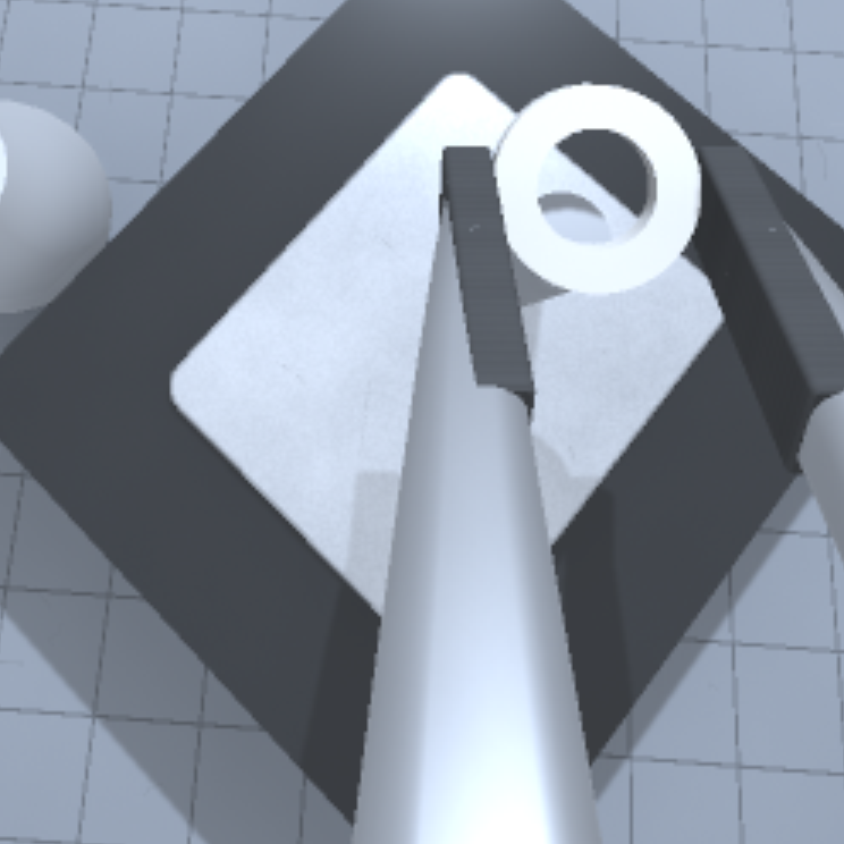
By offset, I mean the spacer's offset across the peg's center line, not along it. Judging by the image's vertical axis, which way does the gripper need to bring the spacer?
Down
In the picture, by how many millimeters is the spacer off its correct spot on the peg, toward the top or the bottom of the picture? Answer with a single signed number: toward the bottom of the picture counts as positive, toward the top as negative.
-7.2 mm
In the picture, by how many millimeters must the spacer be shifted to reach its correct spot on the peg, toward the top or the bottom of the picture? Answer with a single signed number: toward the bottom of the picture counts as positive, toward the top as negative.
+7.2 mm
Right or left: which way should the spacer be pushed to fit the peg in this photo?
It should be pushed to the left.
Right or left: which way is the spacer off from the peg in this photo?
It's off to the right.
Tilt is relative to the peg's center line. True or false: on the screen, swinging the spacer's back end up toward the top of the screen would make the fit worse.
False
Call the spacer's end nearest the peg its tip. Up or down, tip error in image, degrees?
Up 16°
